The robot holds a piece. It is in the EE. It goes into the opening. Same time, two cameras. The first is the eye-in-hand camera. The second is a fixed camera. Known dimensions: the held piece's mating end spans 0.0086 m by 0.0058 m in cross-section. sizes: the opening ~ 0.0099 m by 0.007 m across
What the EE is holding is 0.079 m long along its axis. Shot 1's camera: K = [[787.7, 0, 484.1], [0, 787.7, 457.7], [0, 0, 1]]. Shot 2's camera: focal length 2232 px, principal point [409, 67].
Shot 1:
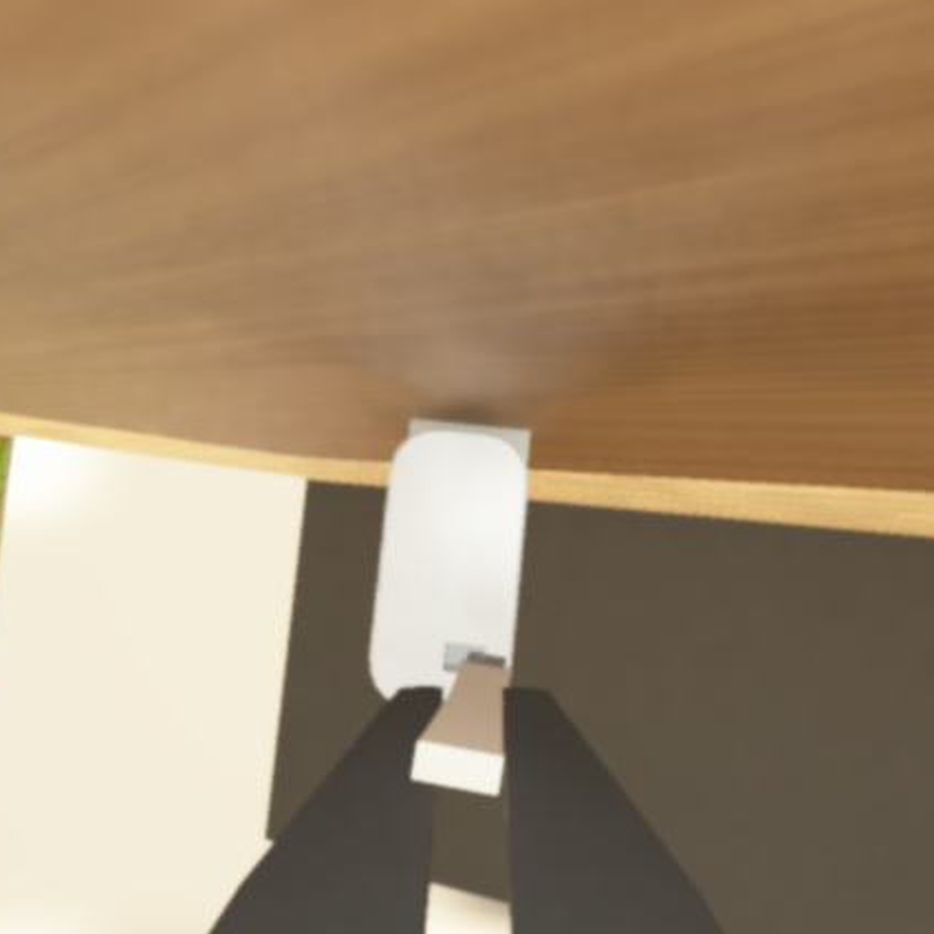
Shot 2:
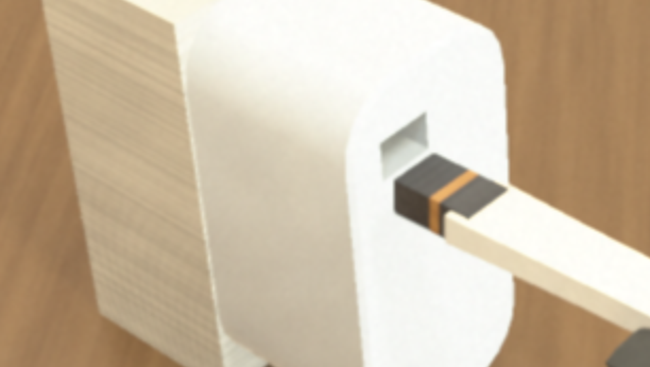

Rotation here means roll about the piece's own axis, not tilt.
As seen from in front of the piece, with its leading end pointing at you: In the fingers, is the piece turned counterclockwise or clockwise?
Counterclockwise
